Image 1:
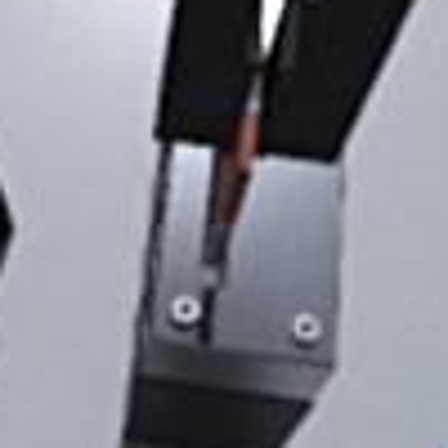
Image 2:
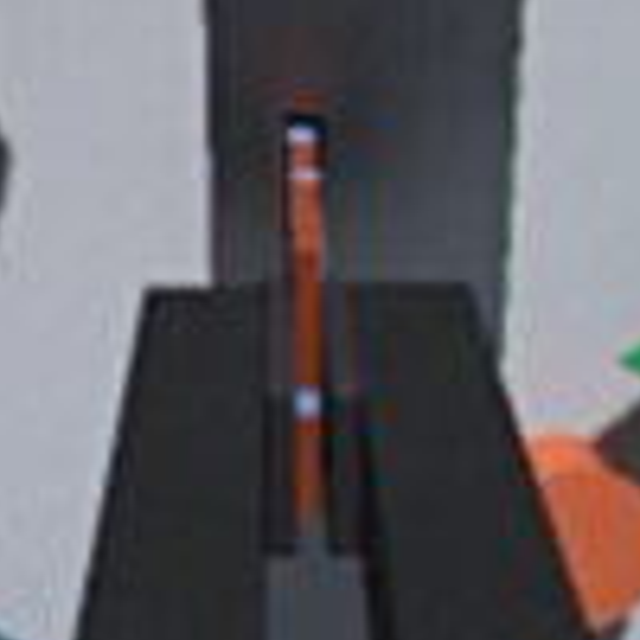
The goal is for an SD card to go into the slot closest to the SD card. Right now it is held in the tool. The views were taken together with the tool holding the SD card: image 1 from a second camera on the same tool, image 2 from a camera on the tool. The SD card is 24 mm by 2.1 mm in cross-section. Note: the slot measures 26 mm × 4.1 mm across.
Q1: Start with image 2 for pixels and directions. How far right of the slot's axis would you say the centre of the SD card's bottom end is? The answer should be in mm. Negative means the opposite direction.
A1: 0
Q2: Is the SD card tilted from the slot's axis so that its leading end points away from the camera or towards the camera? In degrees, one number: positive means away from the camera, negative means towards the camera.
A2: 0
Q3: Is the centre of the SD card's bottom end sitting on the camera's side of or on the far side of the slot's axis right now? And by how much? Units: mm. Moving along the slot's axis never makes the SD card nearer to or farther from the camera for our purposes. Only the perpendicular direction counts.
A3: 0 mm
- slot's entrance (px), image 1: (218, 216)
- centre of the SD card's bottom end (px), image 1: (219, 205)
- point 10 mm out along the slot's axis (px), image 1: (227, 187)
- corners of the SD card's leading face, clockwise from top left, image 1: (219, 143), (232, 144), (219, 271), (206, 269)
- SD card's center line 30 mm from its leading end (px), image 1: (249, 104)
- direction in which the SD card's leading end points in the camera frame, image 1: [0.01, 0.45, 0.89]
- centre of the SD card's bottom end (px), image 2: (300, 250)
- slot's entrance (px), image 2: (302, 244)
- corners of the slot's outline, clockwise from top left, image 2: (281, 117), (323, 116), (321, 363), (282, 364)
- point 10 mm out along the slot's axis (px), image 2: (304, 280)
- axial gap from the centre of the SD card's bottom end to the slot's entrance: 3 mm
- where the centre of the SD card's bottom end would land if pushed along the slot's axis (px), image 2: (299, 240)
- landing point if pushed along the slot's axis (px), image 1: (217, 213)
